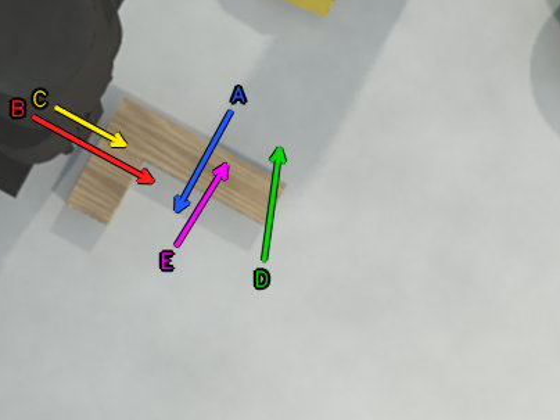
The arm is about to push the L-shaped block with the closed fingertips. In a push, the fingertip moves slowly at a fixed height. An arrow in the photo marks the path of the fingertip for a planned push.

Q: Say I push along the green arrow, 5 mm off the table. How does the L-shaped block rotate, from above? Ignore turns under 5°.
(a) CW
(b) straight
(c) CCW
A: c

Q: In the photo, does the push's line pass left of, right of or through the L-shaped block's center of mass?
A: Right of it

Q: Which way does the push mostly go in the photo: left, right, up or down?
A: up

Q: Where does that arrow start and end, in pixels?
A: From [264, 259] to [279, 149]
